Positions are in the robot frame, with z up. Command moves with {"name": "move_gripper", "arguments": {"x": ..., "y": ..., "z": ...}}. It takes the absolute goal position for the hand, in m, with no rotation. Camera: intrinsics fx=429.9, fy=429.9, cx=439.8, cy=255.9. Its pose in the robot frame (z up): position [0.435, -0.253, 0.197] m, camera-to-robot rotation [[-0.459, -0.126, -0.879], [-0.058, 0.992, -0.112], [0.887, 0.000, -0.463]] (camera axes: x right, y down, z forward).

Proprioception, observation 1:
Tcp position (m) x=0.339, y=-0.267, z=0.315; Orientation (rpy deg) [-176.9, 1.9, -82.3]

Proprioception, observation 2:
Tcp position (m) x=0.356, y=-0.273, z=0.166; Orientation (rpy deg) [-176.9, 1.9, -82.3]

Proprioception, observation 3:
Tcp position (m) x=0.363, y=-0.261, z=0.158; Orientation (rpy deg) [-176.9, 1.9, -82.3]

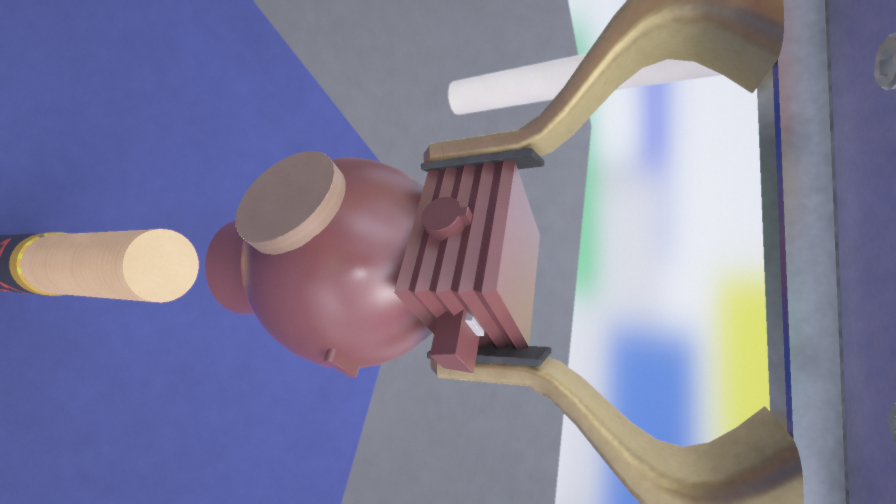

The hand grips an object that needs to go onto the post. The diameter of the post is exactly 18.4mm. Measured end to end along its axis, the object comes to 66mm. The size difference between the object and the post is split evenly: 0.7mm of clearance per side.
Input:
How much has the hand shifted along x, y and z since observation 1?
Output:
x=0.024, y=0.006, z=-0.157
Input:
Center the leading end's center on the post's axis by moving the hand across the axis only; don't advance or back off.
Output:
{"name": "move_gripper", "arguments": {"x": 0.368, "y": -0.260, "z": 0.158}}
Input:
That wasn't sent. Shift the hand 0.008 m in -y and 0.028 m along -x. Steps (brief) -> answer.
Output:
Now at x=0.363, y=-0.261, z=0.158
Move by x=-0.028, y=-0.008, z=0.000
x: 0.363 - 0.028 = 0.335
y: -0.261 - 0.008 = -0.269
z: 0.158 + 0.000 = 0.158
Answer: {"name": "move_gripper", "arguments": {"x": 0.335, "y": -0.269, "z": 0.158}}
